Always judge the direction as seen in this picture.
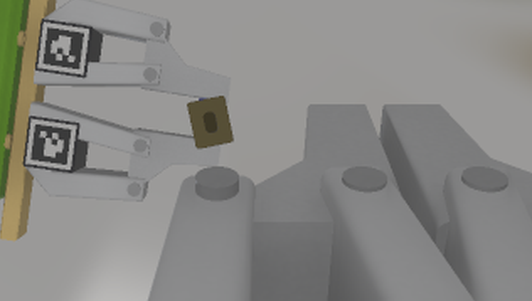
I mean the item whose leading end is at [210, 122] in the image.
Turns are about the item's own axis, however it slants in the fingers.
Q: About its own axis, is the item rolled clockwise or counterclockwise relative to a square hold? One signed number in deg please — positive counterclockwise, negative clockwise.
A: +20
